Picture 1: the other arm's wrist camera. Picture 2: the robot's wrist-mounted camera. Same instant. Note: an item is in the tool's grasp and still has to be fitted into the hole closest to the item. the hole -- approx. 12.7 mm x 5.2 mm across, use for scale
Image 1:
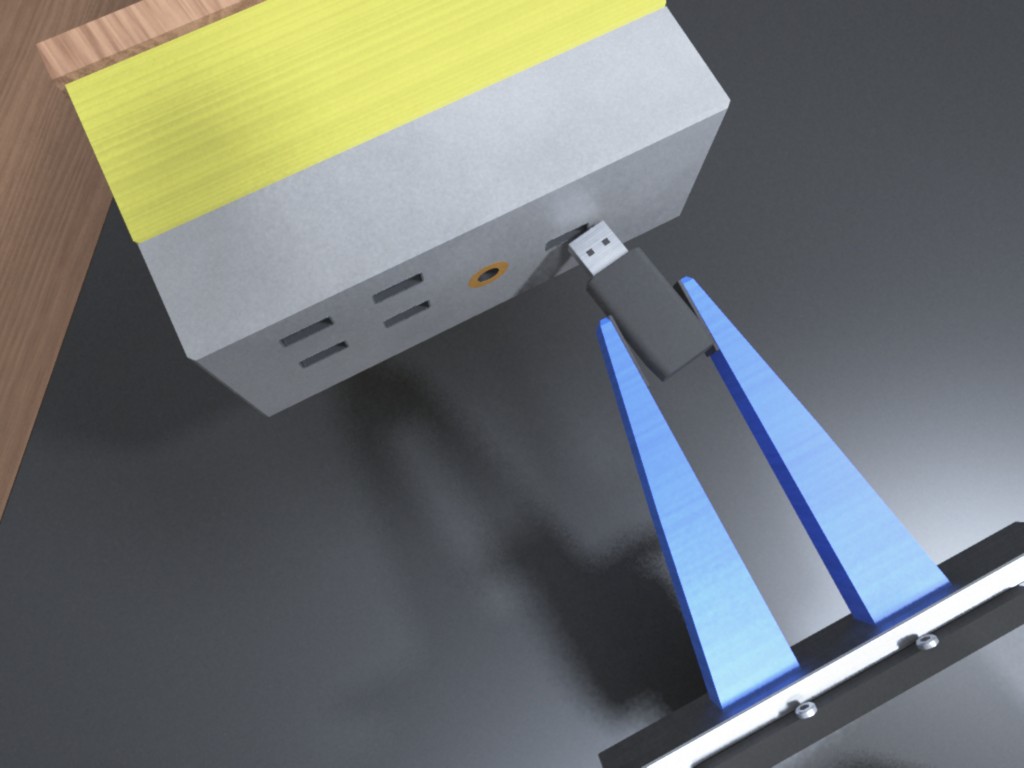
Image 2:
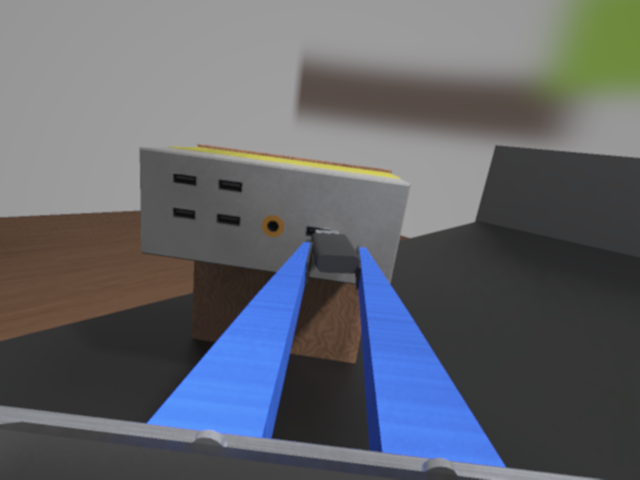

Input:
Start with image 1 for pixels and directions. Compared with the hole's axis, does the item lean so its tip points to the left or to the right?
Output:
Left
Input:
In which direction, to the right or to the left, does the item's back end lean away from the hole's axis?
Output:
Right
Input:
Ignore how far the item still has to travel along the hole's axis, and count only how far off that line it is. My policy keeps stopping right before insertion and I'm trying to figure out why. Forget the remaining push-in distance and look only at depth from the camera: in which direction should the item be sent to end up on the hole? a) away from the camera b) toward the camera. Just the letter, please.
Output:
b
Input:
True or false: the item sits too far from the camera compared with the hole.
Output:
True
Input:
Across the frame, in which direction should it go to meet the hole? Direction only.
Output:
left
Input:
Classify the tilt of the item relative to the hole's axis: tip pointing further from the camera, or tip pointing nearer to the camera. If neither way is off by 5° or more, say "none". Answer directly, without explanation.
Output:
none
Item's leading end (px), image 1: (585, 234)
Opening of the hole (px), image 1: (566, 236)
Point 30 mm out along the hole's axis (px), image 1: (620, 327)
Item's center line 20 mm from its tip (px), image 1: (629, 289)
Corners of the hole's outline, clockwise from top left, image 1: (547, 242), (587, 222), (586, 231), (546, 250)
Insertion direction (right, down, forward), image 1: [-0.47, -0.85, 0.23]
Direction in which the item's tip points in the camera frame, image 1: [-0.58, -0.78, 0.21]
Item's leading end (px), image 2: (326, 234)
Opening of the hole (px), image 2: (317, 232)
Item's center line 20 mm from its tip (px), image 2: (330, 245)
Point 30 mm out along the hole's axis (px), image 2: (314, 248)
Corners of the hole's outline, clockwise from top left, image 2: (306, 226), (330, 229), (328, 238), (305, 235)
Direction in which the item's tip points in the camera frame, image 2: [-0.07, -0.29, 0.95]
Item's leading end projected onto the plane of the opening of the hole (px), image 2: (326, 233)
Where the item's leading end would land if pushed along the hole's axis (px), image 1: (581, 229)
